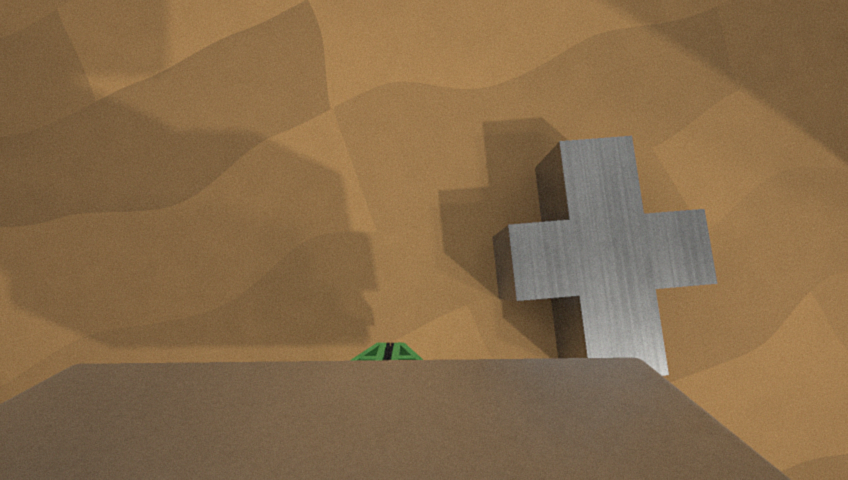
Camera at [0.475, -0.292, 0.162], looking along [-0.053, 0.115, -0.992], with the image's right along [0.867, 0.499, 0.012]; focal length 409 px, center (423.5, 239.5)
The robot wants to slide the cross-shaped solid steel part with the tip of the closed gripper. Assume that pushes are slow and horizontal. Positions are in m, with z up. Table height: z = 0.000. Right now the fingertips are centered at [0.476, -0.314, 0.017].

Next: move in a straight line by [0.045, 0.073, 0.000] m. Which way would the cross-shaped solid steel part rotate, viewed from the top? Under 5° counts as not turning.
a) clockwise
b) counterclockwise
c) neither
a

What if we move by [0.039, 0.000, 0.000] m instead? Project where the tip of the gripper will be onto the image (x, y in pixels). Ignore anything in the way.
[488, 408]

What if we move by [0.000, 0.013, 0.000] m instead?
[409, 317]

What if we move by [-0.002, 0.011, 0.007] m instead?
[401, 321]

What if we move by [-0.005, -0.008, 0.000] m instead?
[365, 363]

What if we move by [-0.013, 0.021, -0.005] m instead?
[389, 279]
